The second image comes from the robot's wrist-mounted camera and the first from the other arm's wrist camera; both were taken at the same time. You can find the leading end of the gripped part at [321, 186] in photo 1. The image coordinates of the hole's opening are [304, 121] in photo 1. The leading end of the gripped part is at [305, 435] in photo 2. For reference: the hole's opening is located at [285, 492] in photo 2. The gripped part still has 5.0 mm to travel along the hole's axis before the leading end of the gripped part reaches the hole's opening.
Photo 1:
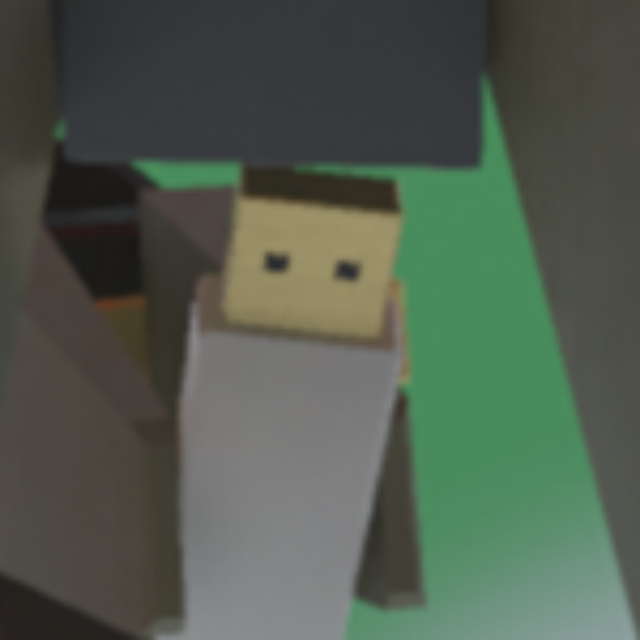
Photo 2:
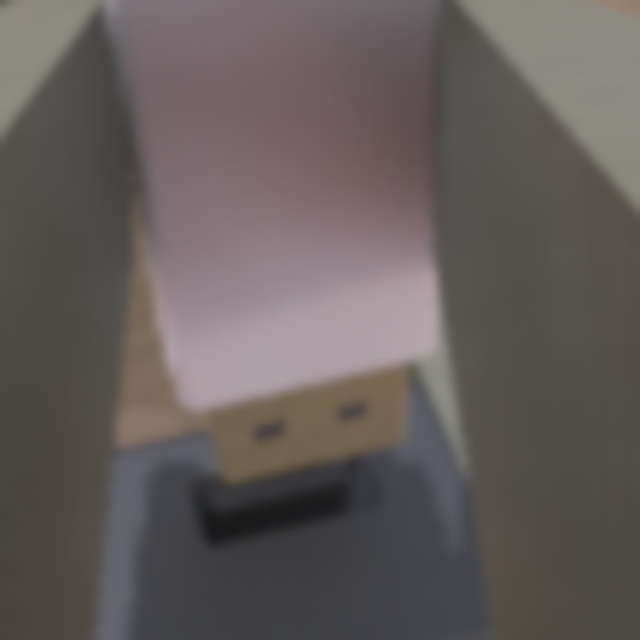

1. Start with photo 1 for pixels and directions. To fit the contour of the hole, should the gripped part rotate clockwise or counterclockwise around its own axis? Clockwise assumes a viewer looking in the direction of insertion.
counterclockwise
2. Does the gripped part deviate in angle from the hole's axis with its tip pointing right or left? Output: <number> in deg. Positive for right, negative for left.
10
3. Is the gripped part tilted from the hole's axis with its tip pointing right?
yes
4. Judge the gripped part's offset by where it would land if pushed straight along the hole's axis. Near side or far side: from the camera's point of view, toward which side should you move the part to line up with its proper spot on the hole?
Far side
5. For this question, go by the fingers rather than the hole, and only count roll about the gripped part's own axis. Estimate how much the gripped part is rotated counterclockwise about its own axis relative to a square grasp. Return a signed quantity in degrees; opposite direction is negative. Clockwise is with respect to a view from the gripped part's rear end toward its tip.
13
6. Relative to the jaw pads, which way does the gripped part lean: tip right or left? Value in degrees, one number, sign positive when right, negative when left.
2
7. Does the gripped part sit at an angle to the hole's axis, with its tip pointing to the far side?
yes
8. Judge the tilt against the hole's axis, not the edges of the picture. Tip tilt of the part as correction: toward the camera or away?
As correction, the tip should be tilted 2° toward the camera.
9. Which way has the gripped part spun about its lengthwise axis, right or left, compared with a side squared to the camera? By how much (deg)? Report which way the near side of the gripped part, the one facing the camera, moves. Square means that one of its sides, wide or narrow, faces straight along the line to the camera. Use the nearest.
right, 9°
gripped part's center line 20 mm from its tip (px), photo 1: [285, 390]
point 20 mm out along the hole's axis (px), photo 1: [312, 326]
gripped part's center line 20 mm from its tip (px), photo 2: [290, 264]
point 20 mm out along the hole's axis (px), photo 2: [327, 332]
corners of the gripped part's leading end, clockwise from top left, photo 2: [207, 426], [385, 384], [405, 443], [223, 486]
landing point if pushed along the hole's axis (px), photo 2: [295, 471]
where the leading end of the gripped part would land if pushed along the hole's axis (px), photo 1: [319, 132]
